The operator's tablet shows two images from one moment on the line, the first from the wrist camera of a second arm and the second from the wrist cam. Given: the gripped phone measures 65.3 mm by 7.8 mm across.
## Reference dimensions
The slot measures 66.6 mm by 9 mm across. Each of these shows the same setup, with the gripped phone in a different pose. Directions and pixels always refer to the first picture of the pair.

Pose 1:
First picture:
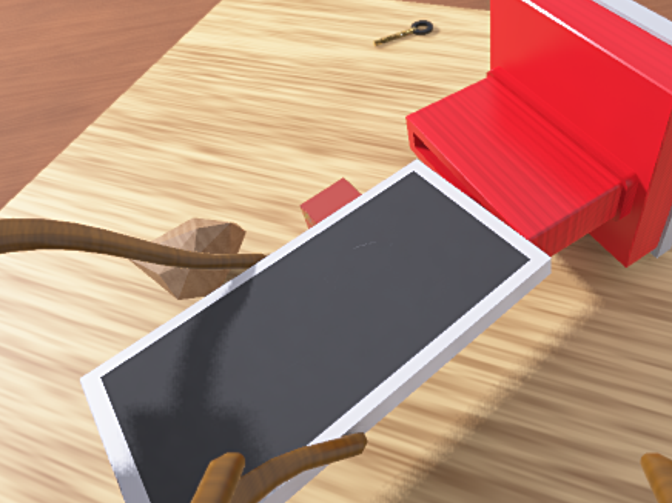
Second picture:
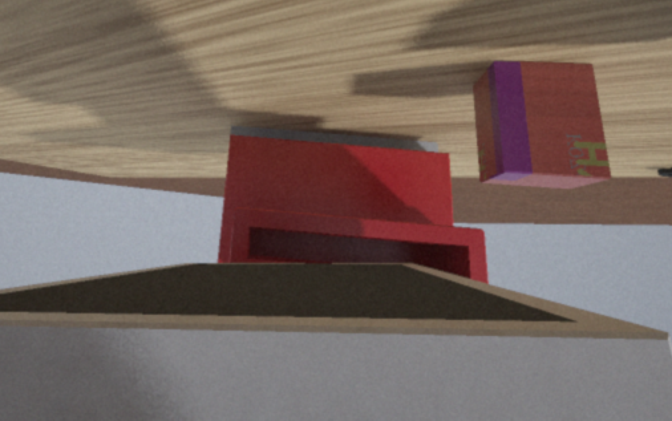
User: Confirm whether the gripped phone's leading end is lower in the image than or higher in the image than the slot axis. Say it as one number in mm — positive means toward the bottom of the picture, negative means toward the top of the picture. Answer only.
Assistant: 10
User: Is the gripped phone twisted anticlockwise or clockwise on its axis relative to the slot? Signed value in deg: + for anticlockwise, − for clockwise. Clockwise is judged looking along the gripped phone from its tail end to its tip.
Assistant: 5
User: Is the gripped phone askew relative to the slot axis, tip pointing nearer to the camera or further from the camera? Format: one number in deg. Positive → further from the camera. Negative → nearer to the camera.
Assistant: 5
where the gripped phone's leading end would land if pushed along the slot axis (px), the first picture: [488, 204]
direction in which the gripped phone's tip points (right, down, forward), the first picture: [0.76, -0.50, 0.41]

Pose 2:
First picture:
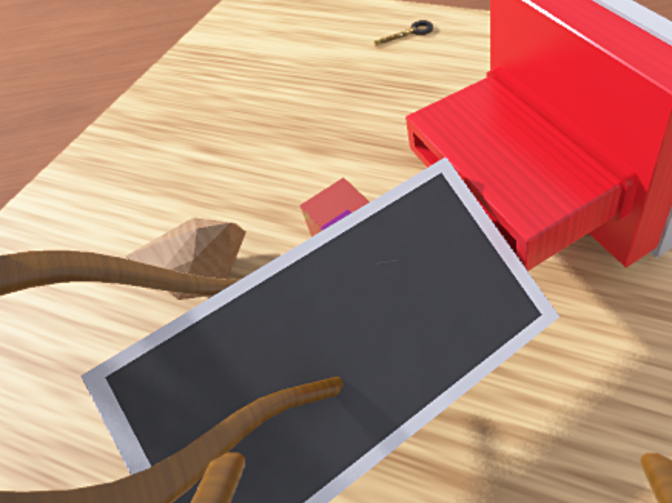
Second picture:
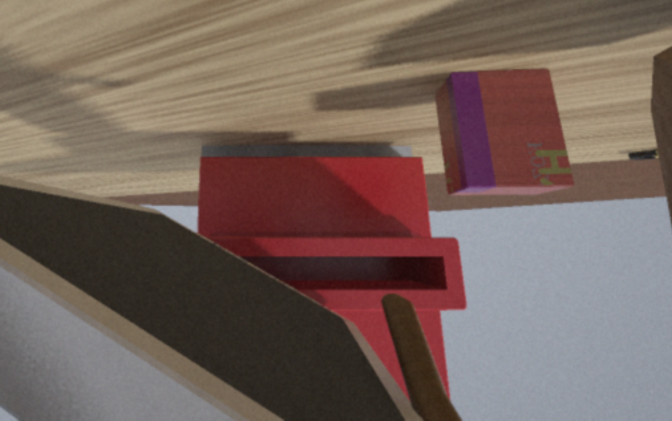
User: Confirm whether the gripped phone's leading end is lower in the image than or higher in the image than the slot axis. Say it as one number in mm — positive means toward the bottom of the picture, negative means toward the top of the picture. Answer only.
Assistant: 21
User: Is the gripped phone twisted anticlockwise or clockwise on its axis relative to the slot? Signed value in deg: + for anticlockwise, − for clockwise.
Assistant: -27
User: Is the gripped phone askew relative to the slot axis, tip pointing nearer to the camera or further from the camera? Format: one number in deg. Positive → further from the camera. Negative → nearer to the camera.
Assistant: 2
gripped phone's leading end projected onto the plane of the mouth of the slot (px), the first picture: [503, 233]
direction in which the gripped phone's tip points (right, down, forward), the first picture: [0.80, -0.47, 0.37]

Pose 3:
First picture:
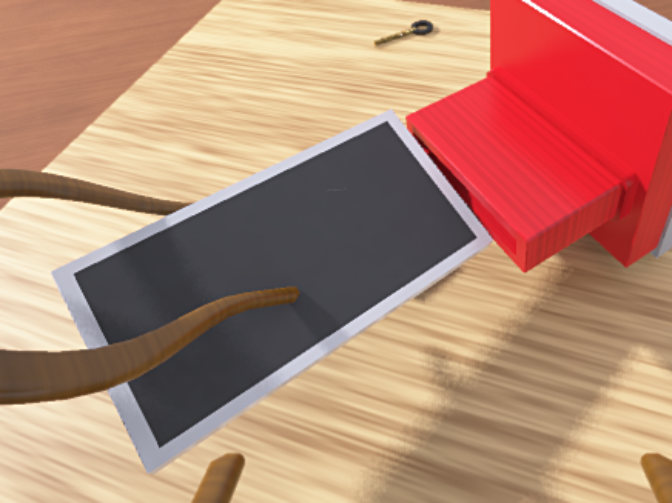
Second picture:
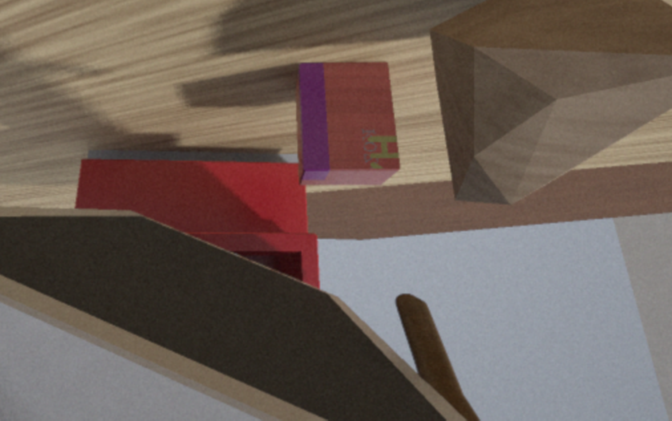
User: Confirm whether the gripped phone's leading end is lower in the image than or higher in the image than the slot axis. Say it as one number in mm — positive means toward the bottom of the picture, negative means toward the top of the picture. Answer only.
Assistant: -8
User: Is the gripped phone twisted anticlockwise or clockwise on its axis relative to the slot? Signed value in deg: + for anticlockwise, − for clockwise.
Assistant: -21
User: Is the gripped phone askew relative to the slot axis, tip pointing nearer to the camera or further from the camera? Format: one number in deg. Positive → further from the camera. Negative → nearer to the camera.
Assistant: 8
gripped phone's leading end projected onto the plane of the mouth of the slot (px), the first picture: [444, 172]
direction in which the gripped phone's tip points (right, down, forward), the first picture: [0.78, -0.42, 0.46]

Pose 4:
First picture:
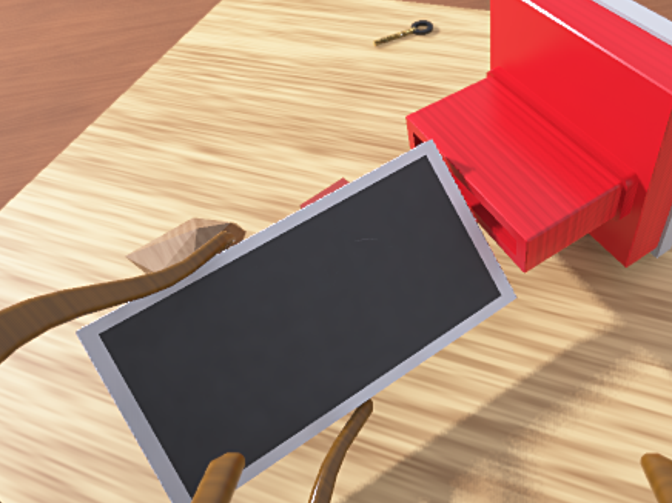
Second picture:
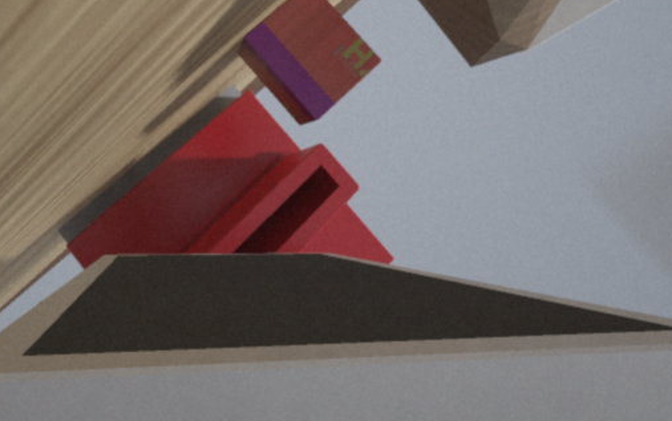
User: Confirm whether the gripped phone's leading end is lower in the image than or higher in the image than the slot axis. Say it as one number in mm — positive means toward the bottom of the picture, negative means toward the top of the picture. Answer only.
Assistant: 12
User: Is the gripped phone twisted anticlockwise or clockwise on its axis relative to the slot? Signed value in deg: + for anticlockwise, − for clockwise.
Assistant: -42
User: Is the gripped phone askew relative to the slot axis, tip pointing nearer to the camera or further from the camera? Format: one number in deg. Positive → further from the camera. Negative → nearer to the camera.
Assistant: -1
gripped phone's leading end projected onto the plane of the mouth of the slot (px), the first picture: [477, 214]
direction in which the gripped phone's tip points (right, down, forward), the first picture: [0.83, -0.46, 0.32]

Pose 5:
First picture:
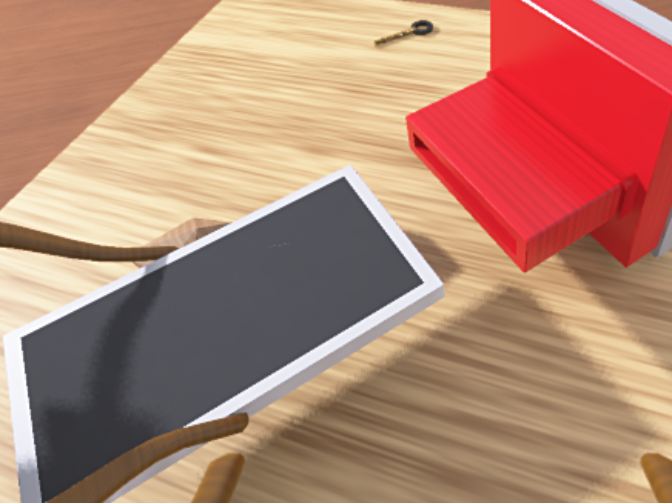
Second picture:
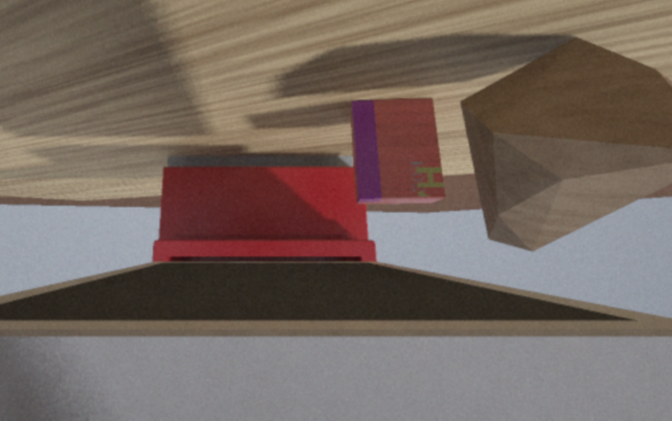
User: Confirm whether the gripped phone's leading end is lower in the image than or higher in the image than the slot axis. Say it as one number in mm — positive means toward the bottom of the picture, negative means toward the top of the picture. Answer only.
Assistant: 0
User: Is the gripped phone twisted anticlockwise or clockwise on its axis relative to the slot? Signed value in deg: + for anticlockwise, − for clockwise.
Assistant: 0
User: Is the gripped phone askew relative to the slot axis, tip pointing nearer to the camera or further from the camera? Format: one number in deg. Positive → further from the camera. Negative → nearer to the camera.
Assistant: 0
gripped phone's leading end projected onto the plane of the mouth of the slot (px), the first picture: [460, 188]
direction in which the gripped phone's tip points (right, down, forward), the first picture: [0.84, -0.43, 0.33]

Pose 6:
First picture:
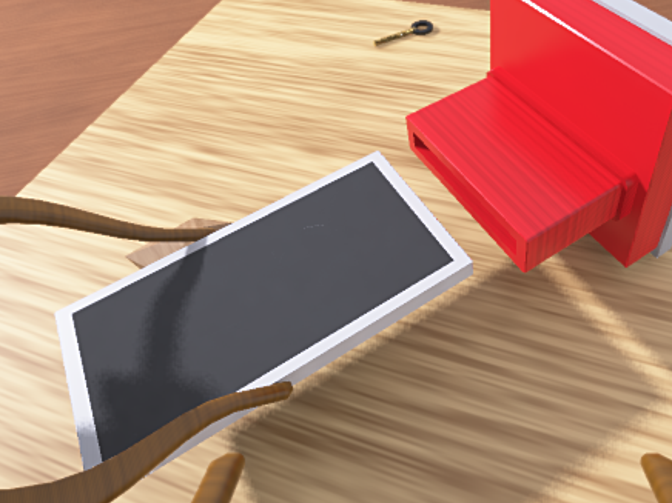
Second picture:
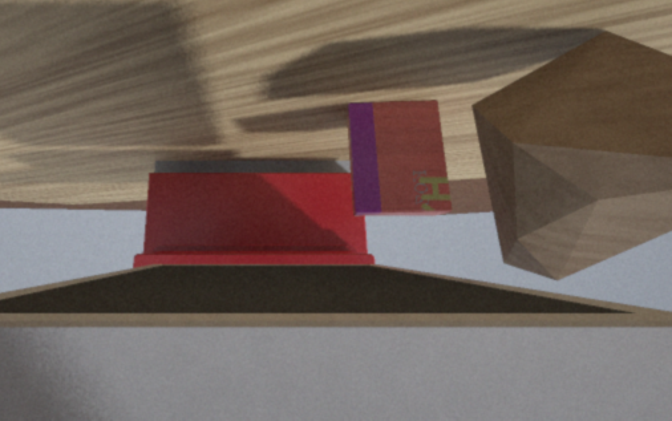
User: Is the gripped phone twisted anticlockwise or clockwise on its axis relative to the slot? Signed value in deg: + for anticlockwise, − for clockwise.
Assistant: 0
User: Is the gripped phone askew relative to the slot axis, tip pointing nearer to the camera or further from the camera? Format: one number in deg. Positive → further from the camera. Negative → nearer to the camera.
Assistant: 0
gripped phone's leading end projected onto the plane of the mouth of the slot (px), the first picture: [455, 189]
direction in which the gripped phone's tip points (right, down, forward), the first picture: [0.84, -0.44, 0.32]
